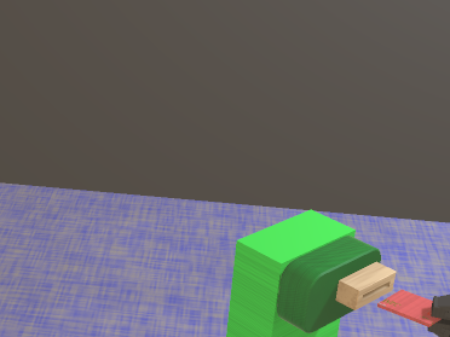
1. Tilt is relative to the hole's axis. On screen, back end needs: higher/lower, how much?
Lower, 5°
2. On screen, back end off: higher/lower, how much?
Higher, 5°
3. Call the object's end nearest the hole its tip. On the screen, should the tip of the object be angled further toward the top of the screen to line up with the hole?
Yes
